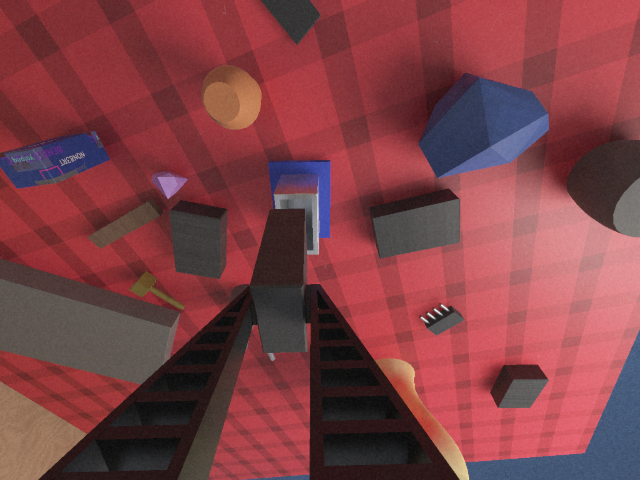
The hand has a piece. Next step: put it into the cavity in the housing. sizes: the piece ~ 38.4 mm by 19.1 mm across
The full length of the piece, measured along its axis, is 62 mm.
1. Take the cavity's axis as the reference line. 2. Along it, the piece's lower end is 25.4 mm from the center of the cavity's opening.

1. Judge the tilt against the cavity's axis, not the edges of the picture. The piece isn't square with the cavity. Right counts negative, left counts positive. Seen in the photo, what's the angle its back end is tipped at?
-3°

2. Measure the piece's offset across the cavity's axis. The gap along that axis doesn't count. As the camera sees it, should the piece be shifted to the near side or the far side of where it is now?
the far side

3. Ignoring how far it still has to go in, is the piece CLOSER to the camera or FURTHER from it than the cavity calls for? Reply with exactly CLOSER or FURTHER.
CLOSER

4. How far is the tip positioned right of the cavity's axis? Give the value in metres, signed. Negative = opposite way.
-0.0032

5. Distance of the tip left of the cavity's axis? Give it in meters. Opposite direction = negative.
+0.0032

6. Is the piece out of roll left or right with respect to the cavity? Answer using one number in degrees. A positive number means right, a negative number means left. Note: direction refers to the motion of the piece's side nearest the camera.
0

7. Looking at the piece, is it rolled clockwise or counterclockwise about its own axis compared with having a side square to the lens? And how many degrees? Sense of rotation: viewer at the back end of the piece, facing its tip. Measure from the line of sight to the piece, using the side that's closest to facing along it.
counterclockwise, 9°

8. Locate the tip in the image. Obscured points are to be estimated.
[290, 237]

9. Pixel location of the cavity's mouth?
[297, 226]

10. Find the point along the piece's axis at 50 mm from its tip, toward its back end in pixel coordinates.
[283, 300]

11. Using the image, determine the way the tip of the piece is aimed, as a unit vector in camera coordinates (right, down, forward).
[-0.01, -0.54, 0.84]

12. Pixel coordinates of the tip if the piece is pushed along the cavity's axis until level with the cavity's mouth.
[294, 217]

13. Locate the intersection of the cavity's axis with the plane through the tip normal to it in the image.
[293, 247]

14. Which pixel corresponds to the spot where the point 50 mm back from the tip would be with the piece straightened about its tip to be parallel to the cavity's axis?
[277, 300]
